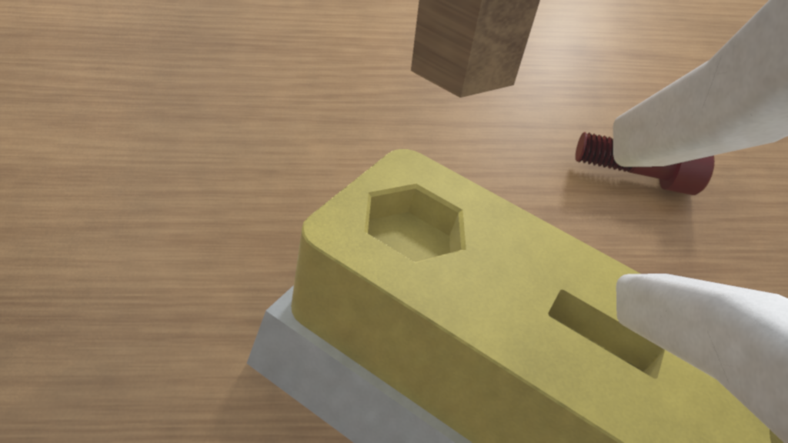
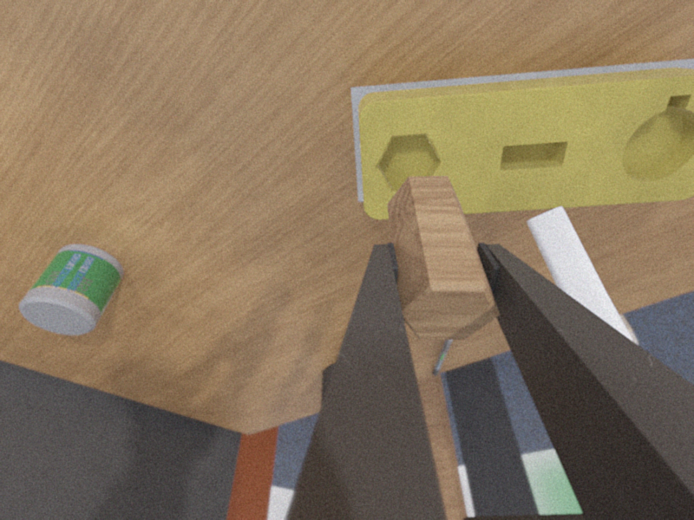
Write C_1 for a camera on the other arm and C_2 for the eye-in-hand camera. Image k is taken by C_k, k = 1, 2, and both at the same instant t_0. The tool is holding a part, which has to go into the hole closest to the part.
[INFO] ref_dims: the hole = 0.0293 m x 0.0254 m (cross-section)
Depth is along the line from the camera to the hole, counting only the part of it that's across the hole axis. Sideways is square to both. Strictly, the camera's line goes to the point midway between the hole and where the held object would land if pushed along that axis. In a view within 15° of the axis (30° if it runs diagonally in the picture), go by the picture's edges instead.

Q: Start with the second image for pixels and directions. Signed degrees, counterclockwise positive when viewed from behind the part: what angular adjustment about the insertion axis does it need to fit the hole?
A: +4
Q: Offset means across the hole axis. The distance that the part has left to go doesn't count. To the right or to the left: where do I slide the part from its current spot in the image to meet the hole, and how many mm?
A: To the right, 1 mm
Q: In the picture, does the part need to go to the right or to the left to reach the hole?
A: It needs to go to the right.
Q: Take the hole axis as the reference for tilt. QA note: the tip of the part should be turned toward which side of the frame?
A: Left
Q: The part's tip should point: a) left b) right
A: a
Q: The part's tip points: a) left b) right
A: b
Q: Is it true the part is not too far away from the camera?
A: Yes
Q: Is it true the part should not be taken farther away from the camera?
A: No
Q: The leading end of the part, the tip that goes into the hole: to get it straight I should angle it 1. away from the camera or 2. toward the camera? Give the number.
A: 1
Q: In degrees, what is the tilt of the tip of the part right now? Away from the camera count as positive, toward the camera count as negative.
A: -11°
